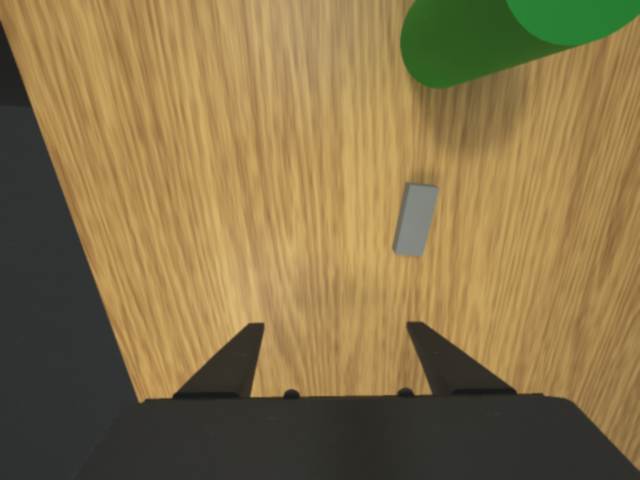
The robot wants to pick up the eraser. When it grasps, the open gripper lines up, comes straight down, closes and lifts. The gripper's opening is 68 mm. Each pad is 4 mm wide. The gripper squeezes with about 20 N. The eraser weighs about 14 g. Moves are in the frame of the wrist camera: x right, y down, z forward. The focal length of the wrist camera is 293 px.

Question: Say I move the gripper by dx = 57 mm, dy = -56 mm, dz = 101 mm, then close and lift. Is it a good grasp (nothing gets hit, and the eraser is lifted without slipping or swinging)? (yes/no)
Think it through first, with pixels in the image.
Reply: Open fingertips: [357, 221] and [439, 221]
Their height above the table: 5 mm
Way in: clear.
The fingers overlap it by 7 mm from their tips.
Width at the pads: 22 mm
Once gripped, the pads press on it about 5° from head-on.
Weight: about 14 g
Center of mass: [414, 219], 1 mm horizontally from the middle of where it's gripped
The pads can hold that.
Answer: yes

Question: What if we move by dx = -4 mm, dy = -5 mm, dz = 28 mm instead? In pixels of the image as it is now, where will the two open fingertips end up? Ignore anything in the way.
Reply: [266, 302] and [384, 301]

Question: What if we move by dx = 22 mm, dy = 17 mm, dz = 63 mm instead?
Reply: [314, 323] and [412, 322]
